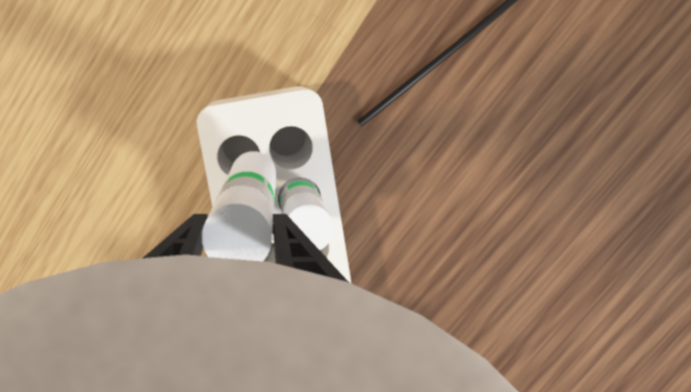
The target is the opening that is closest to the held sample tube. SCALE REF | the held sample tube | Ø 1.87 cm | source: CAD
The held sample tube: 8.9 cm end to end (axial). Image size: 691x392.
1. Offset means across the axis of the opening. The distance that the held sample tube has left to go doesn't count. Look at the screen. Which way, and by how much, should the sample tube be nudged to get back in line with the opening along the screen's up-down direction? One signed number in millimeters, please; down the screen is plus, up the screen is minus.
-2.8 mm
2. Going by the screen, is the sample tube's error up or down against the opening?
The error is down on the screen.
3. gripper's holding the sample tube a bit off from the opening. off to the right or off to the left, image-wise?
to the right
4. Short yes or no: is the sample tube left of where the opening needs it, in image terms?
No
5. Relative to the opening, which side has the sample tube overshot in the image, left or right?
Right
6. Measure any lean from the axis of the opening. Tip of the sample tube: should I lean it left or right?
Left.
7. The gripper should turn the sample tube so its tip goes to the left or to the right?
So the tip goes to the left.
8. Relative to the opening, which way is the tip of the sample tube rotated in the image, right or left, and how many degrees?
Right, 3 degrees
